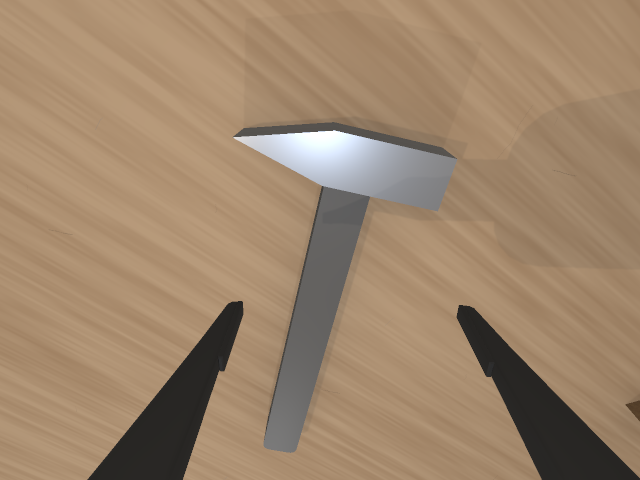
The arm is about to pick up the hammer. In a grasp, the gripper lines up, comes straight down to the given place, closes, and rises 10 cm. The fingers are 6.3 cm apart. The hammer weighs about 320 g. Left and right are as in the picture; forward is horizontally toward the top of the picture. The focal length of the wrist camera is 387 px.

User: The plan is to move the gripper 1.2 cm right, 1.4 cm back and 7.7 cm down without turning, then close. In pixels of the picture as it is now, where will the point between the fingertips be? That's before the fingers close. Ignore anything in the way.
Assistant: [366, 242]

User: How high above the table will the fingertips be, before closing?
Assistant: 0.5 cm

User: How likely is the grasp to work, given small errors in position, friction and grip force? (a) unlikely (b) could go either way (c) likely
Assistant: c

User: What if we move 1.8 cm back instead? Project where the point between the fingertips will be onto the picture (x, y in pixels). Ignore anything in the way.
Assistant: [348, 355]

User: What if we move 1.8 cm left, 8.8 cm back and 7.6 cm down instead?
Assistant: [307, 359]

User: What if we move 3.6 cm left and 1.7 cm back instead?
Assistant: [233, 352]

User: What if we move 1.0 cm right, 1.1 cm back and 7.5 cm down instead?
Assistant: [361, 237]
